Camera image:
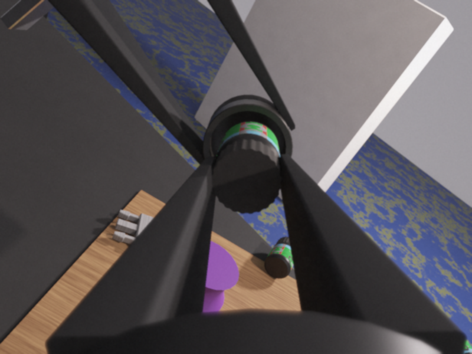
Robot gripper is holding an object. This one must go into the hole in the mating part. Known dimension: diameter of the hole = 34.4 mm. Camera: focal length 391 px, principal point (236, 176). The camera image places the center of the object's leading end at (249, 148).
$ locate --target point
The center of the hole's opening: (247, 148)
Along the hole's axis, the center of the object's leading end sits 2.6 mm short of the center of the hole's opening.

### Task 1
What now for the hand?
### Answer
It's lined up and straight, so push it straight in.

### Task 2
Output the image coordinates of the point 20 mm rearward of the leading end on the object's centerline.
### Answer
(248, 162)

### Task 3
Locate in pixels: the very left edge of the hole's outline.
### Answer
(209, 149)

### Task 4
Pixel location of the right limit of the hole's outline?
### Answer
(285, 148)

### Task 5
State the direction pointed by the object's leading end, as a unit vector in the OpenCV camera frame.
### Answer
[0.06, -0.35, 0.94]

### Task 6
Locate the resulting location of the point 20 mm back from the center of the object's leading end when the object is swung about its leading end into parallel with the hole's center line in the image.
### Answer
(249, 163)
